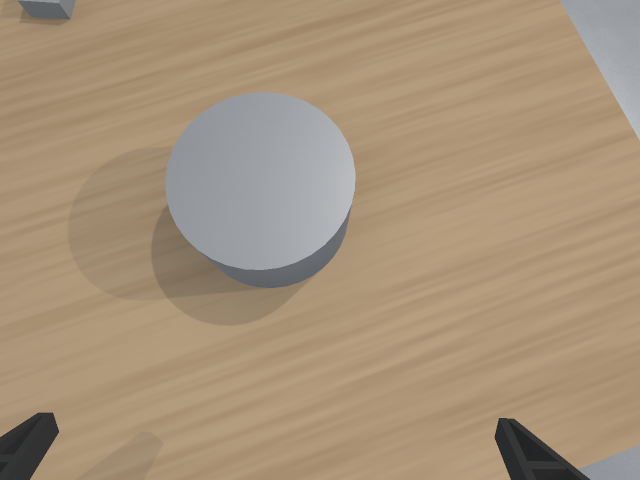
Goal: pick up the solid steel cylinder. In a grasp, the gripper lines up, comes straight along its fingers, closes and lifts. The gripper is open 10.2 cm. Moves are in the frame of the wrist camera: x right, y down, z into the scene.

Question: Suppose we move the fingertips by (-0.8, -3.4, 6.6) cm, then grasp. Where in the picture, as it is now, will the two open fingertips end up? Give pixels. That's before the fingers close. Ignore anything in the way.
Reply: (136, 261) and (408, 264)

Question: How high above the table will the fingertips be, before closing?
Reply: 2.5 cm

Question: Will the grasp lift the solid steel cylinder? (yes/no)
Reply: no

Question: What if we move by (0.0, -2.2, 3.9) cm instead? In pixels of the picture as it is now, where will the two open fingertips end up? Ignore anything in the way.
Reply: (125, 304) and (450, 308)

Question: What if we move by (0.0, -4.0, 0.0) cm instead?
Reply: (56, 250) and (496, 255)

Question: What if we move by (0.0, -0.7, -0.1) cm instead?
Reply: (54, 394) and (497, 399)

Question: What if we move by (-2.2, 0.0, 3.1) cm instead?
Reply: (40, 382) and (383, 386)
